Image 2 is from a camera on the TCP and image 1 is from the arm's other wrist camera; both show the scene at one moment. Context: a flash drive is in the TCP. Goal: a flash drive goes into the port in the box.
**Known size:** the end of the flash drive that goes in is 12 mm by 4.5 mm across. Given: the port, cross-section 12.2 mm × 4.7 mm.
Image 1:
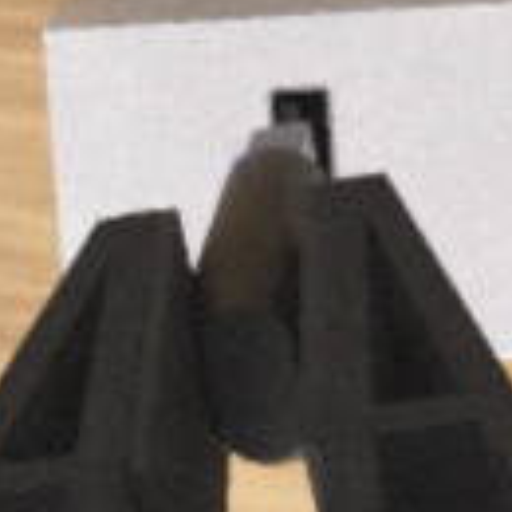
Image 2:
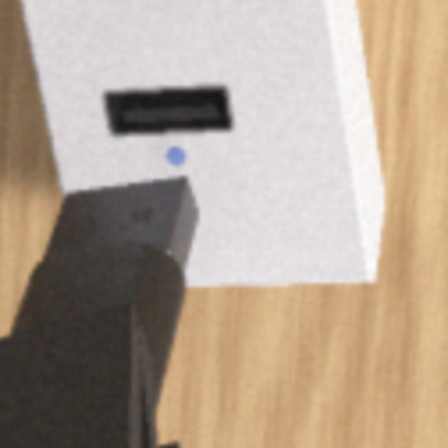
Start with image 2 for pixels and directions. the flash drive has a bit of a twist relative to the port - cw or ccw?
ccw

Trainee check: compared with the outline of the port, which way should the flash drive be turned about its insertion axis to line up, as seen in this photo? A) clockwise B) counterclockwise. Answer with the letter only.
A

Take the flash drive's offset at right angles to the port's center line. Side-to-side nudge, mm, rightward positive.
0.7 mm

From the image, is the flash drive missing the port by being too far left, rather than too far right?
Yes

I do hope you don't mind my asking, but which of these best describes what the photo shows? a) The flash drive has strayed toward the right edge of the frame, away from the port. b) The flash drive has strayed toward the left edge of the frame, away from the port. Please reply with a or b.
b
